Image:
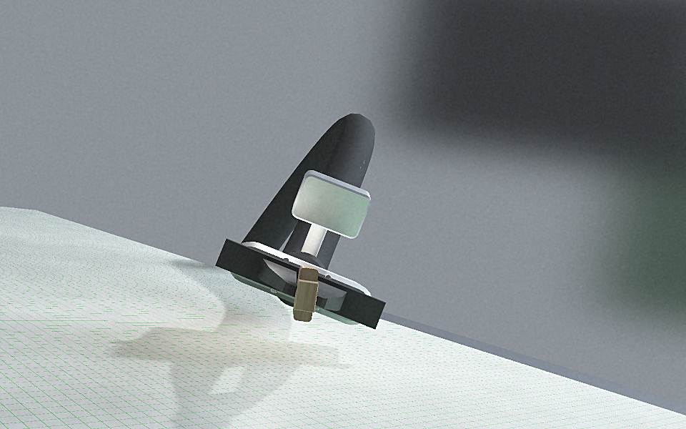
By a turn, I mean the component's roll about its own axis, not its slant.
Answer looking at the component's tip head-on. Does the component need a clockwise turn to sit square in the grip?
Yes

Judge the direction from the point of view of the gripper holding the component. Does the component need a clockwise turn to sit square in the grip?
No

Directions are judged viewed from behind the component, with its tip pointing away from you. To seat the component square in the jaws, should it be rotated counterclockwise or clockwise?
Counterclockwise

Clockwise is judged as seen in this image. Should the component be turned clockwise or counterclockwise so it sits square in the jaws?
Clockwise
